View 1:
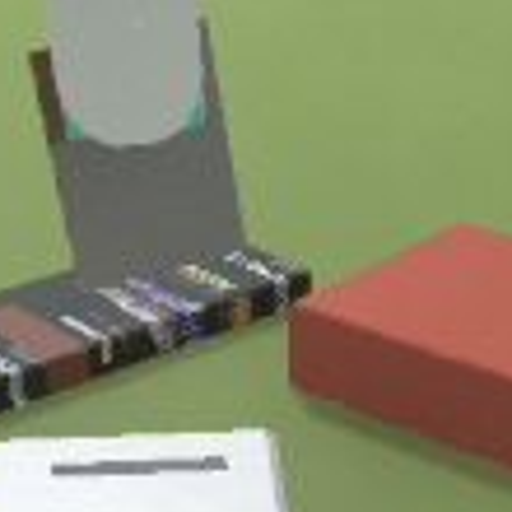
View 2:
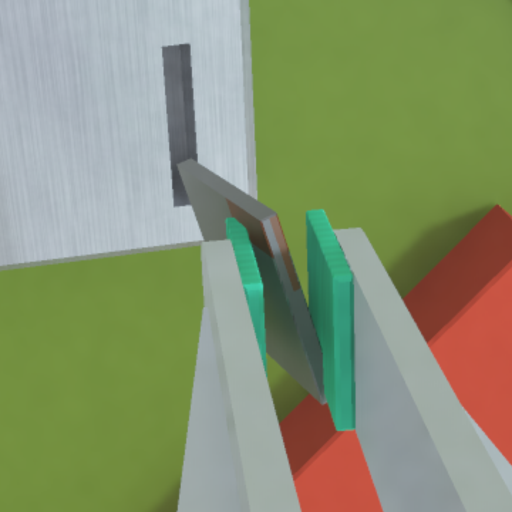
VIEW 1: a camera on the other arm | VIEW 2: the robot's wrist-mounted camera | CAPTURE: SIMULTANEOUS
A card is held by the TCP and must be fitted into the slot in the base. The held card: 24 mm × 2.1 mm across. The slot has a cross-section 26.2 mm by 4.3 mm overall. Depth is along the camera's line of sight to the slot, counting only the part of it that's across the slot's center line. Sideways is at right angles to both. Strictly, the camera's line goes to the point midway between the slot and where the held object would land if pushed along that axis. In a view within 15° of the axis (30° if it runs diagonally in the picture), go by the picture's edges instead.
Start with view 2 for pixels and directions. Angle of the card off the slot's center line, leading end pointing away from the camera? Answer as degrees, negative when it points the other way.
+6

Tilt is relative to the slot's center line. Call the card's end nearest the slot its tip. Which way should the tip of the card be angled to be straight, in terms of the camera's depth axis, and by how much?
Toward the camera, 6°

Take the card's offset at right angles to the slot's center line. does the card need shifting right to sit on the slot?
yes

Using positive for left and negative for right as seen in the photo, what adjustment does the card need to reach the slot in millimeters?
-2 mm

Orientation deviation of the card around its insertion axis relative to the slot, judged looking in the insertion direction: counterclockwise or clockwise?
counterclockwise

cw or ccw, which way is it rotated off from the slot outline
ccw

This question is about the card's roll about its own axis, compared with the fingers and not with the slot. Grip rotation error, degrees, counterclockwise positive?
+15°

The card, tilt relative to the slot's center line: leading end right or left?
left

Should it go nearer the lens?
Yes

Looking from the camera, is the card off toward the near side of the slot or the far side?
Far side

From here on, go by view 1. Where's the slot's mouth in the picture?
(138, 467)

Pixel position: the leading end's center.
(163, 270)

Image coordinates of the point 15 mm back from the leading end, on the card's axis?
(142, 162)

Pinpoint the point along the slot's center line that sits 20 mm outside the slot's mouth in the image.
(131, 344)

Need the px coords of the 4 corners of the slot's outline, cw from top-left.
(51, 463), (226, 456), (227, 470), (49, 478)

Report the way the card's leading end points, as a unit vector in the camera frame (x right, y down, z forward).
[0.18, 0.91, 0.37]

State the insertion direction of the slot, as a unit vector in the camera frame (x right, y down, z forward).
[0.02, 0.86, 0.52]

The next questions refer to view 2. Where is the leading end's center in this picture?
(212, 241)

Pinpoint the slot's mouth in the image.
(181, 127)

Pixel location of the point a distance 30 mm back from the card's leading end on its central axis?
(294, 306)

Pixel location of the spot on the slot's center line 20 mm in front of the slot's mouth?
(201, 175)

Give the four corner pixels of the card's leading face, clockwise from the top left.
(176, 164), (190, 157), (246, 315), (232, 321)

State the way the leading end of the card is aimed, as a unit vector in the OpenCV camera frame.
[-0.21, -0.31, 0.93]

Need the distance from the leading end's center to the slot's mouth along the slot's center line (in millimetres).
31 mm

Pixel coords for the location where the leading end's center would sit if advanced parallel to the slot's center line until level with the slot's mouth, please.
(179, 158)

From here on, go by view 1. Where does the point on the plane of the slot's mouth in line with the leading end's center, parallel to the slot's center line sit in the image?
(173, 467)
